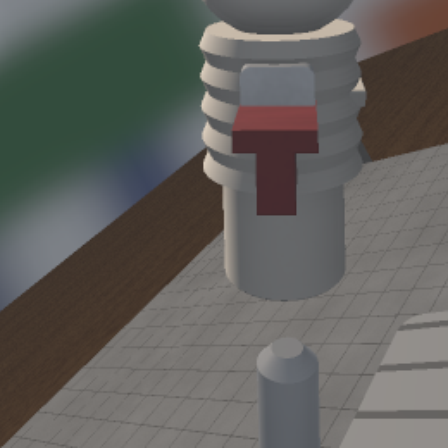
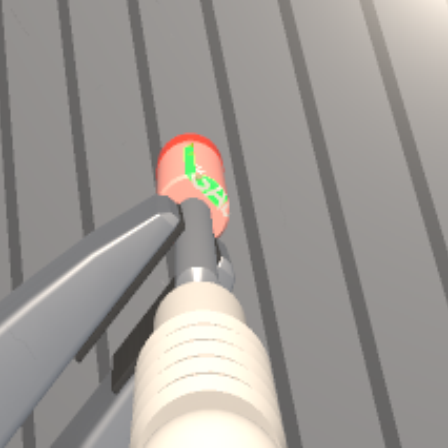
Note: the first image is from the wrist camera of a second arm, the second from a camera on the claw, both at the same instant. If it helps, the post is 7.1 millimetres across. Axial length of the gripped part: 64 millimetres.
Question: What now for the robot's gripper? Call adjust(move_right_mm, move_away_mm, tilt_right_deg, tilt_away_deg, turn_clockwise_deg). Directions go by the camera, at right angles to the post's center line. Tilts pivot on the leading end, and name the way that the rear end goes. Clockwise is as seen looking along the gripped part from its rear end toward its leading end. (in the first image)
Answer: adjust(0.0, 0.0, 0, 0, 0)
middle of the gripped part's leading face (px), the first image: [285, 267]
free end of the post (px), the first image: [287, 347]
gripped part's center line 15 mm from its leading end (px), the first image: [282, 138]
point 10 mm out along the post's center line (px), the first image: [285, 262]
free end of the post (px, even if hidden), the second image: [198, 294]
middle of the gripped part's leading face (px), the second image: [200, 328]
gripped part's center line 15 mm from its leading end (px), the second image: [204, 393]
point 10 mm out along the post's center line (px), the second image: [200, 330]
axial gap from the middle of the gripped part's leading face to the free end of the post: 9.4 mm
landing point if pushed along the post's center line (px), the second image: [198, 294]
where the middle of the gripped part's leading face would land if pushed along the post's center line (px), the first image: [287, 347]
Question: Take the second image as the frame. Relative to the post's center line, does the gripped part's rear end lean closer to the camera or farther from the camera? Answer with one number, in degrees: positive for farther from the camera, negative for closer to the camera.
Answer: 0
